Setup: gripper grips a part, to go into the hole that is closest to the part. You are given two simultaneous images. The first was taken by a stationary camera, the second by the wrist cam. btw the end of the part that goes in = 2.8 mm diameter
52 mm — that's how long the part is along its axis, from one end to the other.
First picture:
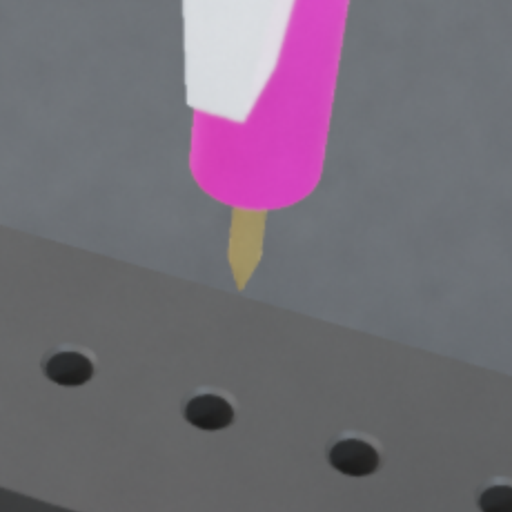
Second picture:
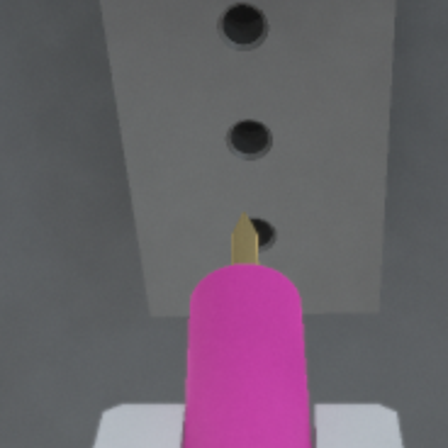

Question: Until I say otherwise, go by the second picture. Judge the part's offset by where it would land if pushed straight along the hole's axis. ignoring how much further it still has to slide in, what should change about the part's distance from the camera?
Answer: make it farther
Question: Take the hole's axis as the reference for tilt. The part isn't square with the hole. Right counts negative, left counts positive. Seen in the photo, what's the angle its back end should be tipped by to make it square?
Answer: 2°
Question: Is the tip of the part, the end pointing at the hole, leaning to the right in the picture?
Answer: No
